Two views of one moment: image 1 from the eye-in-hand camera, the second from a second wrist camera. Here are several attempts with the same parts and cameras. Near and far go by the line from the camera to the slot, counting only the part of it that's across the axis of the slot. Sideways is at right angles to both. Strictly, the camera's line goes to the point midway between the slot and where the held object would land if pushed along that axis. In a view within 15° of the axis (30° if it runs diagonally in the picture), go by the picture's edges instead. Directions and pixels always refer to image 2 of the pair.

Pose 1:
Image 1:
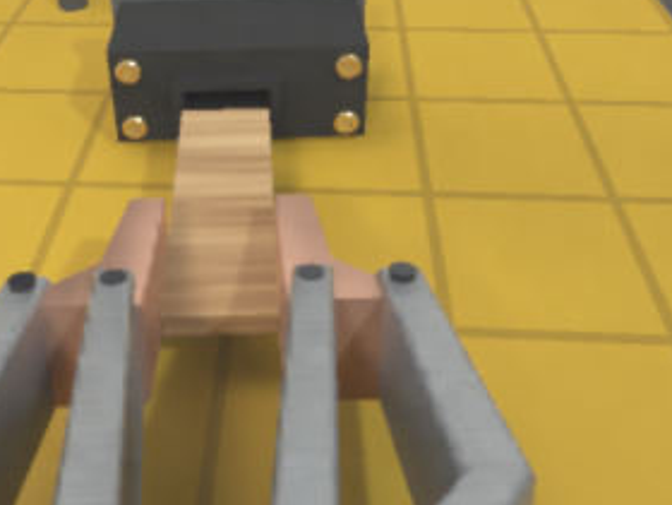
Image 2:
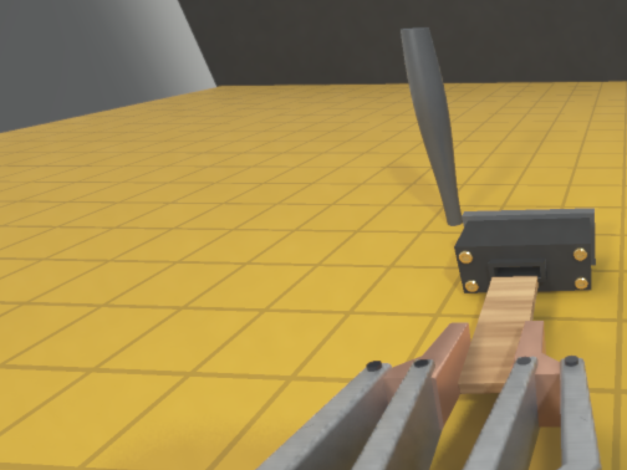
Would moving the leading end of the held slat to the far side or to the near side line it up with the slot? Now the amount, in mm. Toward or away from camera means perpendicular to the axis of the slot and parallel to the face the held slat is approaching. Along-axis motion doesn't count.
0.0 mm
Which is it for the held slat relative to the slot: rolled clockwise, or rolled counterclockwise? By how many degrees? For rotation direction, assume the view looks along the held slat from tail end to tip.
0°
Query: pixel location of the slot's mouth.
(517,273)
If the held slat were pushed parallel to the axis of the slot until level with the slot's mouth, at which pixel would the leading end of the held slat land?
(517,273)

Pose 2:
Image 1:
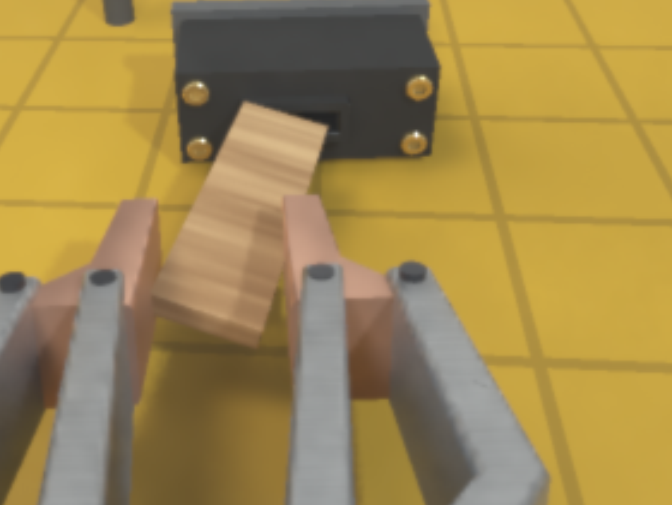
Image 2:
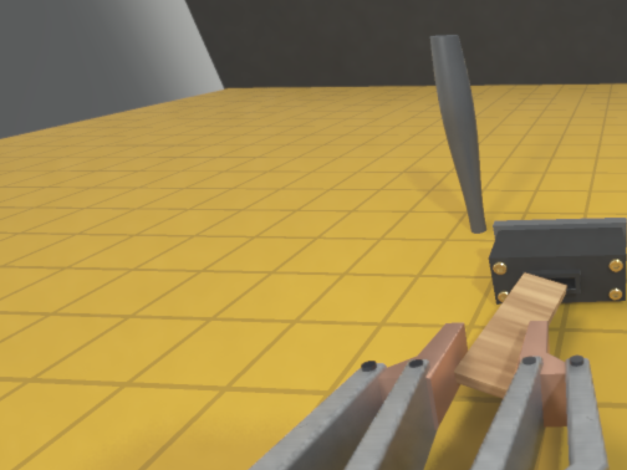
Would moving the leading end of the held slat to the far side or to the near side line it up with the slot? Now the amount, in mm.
2.6 mm to the far side
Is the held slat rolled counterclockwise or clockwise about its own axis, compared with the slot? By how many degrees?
12° clockwise
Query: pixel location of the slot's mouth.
(551,284)
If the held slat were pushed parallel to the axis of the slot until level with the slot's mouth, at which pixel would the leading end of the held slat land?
(545,279)

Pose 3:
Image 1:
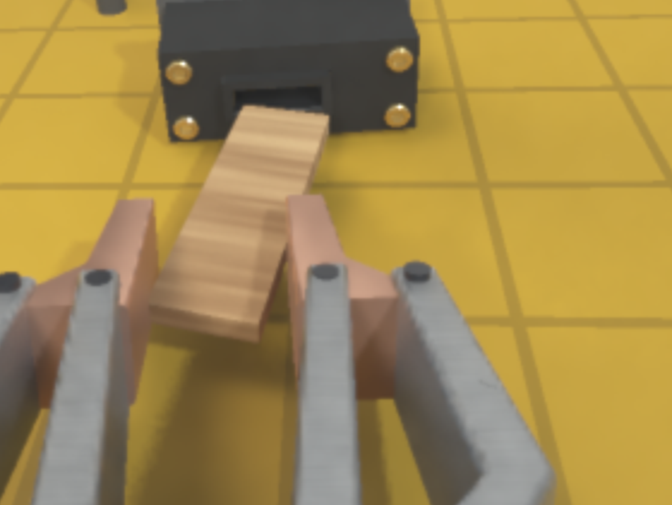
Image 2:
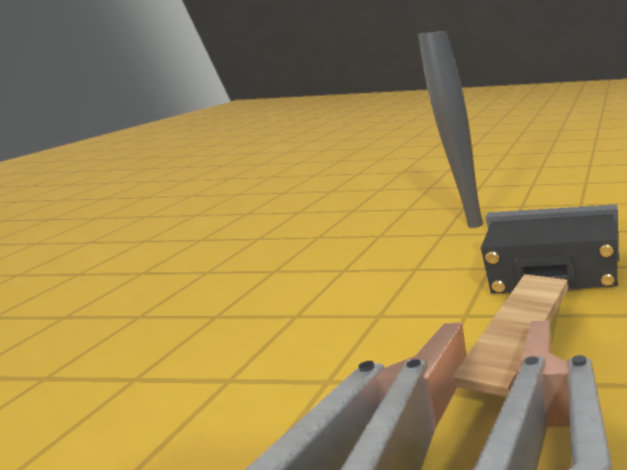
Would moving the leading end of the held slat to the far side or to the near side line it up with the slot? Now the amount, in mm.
0.7 mm to the far side
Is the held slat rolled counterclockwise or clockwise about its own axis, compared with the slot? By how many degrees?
2° clockwise
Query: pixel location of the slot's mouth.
(544,271)
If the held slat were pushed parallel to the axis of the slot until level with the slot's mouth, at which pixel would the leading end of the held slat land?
(547,271)

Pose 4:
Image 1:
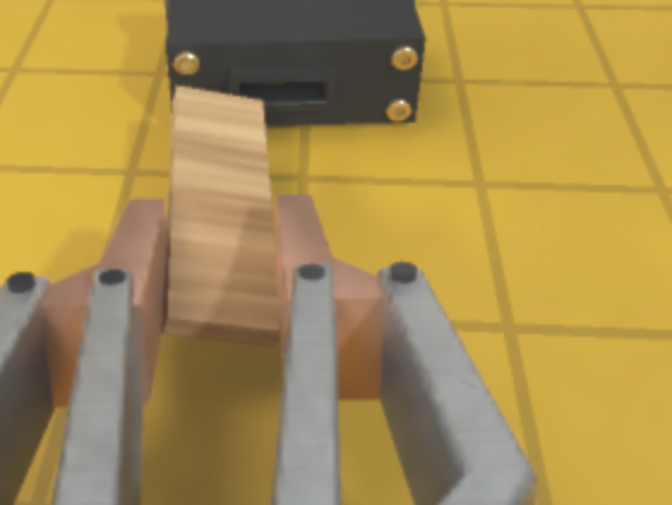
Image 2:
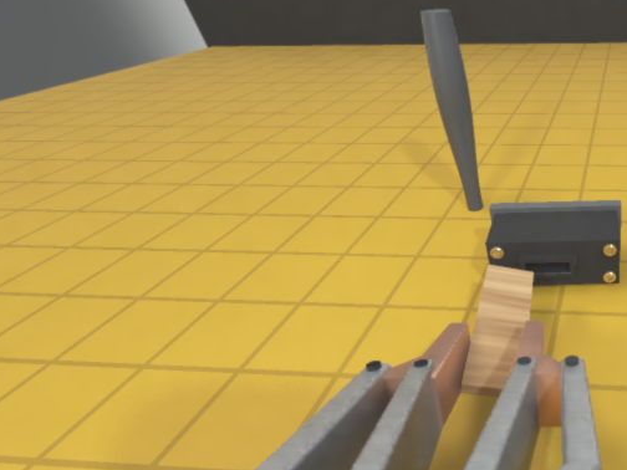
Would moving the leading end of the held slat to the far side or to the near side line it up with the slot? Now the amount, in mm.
2.6 mm to the far side
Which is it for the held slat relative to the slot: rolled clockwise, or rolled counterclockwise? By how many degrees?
16° clockwise
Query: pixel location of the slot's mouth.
(547,268)
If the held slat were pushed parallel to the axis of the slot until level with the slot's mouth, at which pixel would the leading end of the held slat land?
(513,258)

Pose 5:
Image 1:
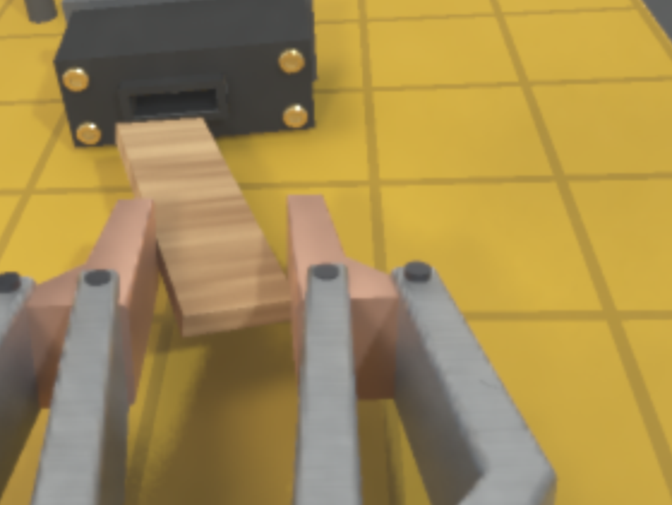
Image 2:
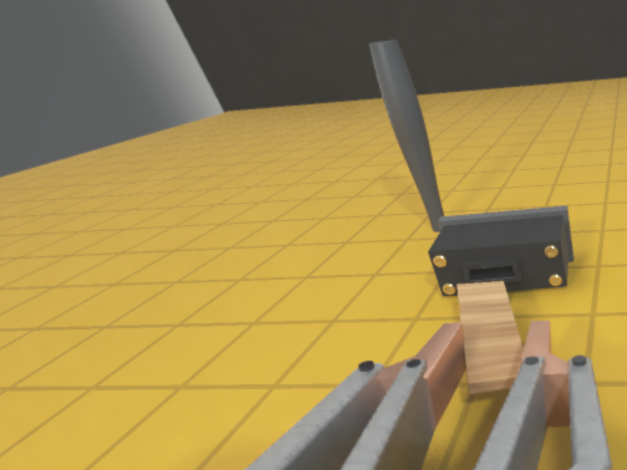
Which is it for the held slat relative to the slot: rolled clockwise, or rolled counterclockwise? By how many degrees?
11° clockwise
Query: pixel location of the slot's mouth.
(491,273)
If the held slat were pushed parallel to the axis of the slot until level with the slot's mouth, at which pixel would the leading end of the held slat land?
(485,272)

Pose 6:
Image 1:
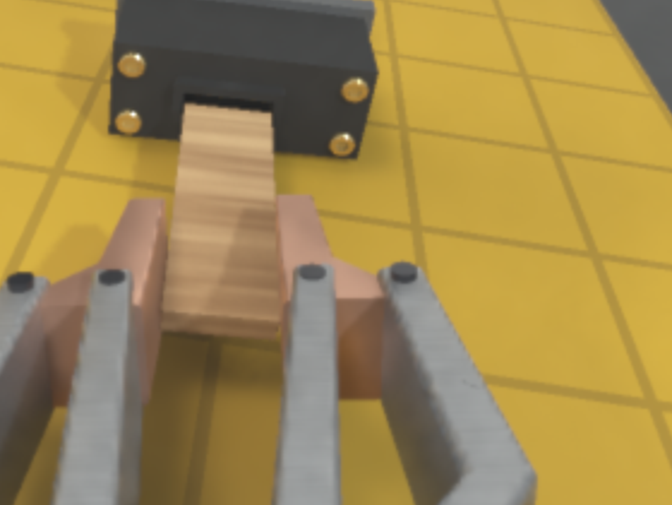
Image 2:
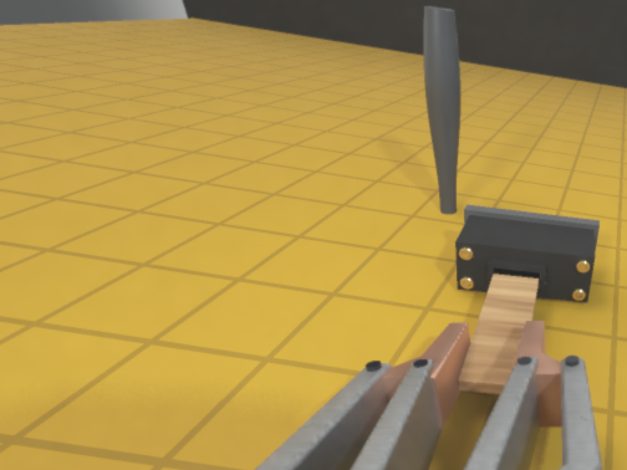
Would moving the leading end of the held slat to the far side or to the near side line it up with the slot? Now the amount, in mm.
0.3 mm to the near side
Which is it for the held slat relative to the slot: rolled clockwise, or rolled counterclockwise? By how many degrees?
0°
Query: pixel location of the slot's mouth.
(516,276)
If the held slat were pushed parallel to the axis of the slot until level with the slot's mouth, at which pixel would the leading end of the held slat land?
(516,277)
